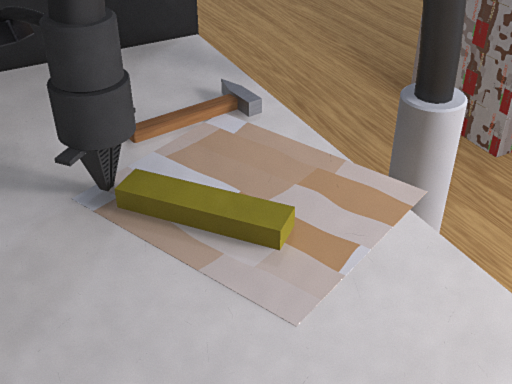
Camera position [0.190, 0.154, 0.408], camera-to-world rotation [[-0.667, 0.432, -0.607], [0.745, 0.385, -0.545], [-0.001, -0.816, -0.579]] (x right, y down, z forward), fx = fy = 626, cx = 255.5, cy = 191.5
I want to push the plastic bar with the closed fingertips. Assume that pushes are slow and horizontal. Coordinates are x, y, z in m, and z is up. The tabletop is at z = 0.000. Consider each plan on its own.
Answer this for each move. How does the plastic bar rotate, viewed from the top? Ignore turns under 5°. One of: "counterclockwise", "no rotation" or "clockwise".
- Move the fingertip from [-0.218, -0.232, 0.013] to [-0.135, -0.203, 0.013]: clockwise
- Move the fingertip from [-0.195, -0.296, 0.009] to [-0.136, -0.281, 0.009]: counterclockwise
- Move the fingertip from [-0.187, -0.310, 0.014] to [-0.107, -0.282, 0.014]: counterclockwise
